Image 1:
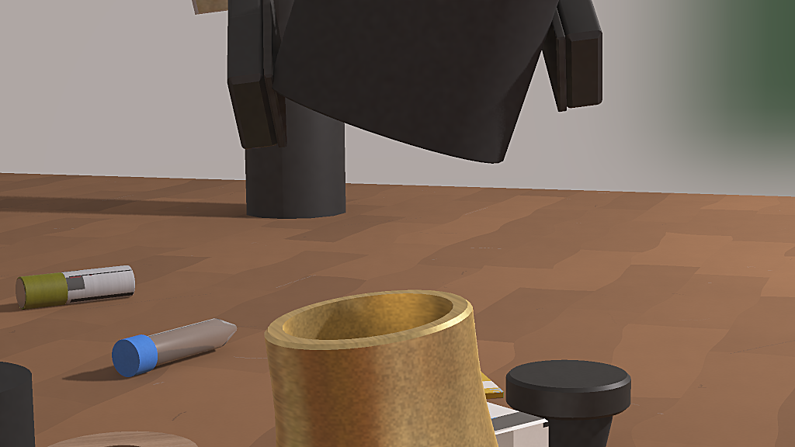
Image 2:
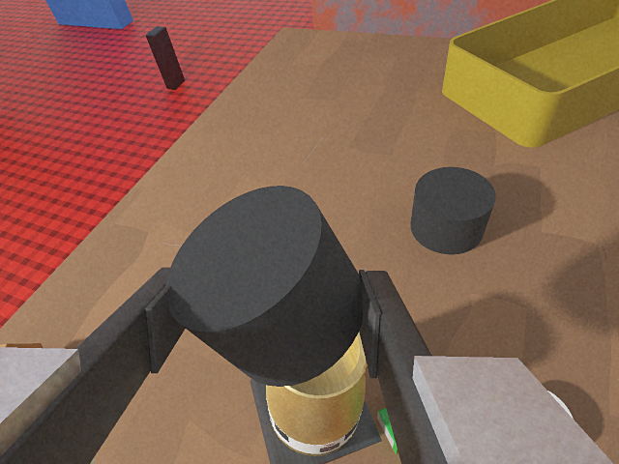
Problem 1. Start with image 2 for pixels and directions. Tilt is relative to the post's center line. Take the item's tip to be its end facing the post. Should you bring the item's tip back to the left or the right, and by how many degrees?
The left, 25°
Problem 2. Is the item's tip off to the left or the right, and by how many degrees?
The right, 25°
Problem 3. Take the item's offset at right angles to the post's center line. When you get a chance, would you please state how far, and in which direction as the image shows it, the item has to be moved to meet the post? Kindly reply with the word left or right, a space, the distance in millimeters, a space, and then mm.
right 7.8 mm
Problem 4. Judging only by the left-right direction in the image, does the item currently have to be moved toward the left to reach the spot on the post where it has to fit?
No
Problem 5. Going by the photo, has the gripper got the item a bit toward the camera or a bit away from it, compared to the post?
A bit toward the camera, 6.6 mm.
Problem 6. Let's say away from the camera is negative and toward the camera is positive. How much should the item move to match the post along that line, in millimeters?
-6.6 mm
